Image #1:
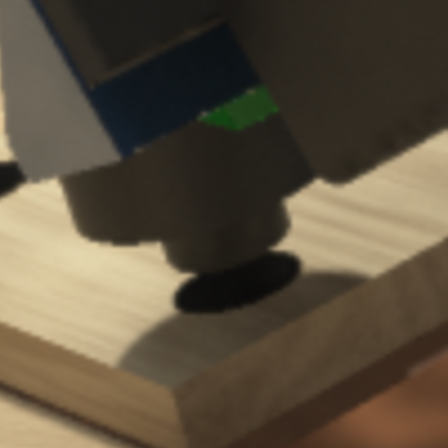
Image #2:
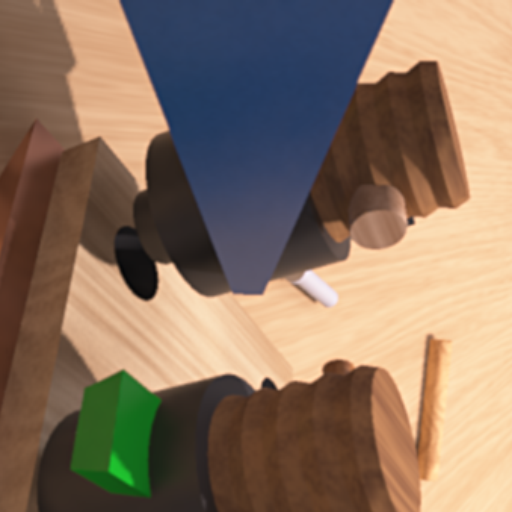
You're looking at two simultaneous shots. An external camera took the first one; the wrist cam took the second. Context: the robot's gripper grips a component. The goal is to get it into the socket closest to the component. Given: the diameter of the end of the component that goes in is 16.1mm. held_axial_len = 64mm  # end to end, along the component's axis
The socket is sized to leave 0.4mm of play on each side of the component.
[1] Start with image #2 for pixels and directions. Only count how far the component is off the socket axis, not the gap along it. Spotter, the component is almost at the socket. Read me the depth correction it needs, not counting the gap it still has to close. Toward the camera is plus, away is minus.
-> -2 mm
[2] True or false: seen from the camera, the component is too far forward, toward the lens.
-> True
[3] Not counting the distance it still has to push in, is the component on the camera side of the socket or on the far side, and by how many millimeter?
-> On the camera side, 2 mm.
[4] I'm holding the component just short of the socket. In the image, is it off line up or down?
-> up
